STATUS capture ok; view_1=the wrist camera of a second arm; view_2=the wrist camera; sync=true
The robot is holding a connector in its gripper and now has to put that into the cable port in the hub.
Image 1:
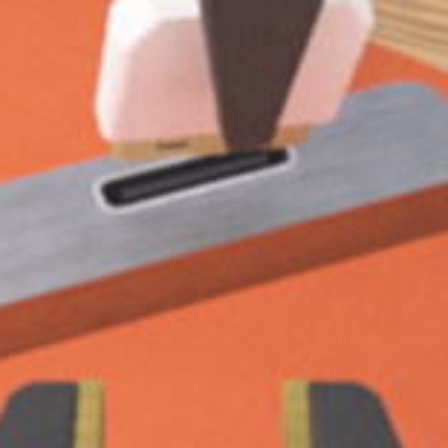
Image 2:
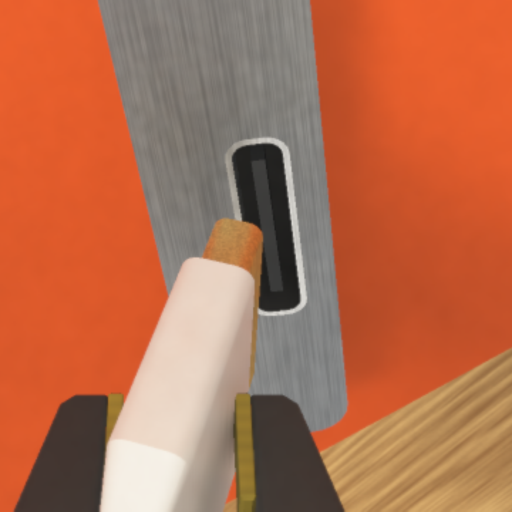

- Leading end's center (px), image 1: [209, 137]
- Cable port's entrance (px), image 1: [196, 172]
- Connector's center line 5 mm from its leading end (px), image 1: [213, 122]
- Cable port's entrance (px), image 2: [268, 233]
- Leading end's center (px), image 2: [236, 303]
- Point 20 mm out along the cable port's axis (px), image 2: [278, 335]
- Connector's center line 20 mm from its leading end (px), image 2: [193, 421]
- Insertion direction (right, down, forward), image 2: [0.00, -0.64, 0.77]
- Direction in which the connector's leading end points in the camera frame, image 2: [0.30, -0.65, 0.69]
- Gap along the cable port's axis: 13.1 mm
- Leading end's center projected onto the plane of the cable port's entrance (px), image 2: [232, 237]
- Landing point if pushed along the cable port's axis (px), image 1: [208, 193]
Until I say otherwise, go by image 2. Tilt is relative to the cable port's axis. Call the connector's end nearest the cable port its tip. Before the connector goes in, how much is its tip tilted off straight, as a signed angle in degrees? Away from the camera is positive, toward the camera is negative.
-2.0°
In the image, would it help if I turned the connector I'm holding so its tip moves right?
No
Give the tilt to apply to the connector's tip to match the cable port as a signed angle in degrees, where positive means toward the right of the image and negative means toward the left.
-17.8°
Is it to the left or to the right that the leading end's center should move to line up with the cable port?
Right
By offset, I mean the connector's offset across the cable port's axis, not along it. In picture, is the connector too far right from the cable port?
No
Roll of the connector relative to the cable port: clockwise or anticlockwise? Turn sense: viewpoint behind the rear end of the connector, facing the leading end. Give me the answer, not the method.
Clockwise
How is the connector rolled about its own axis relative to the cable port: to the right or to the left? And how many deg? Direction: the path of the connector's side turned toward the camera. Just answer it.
9.1 degrees right
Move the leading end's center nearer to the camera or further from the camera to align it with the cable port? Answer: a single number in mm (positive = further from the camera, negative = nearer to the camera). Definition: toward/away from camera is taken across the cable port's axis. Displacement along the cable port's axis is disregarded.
-0.5
